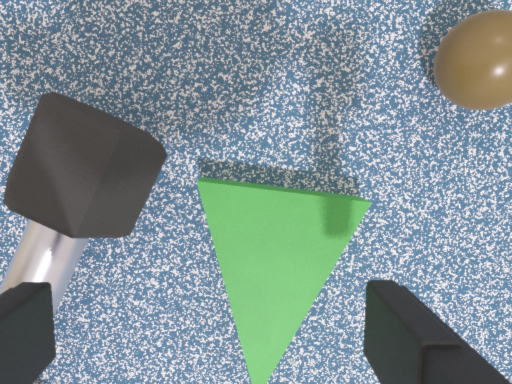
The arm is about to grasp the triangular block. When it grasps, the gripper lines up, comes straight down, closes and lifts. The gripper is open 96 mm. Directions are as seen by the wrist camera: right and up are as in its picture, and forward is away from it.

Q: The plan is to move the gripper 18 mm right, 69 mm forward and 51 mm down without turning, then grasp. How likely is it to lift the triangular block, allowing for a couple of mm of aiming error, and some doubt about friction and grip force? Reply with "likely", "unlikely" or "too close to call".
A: likely

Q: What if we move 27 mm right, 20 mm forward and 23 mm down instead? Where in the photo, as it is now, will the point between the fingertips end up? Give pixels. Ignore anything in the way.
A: [291, 364]

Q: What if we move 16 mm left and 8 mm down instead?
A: [159, 343]
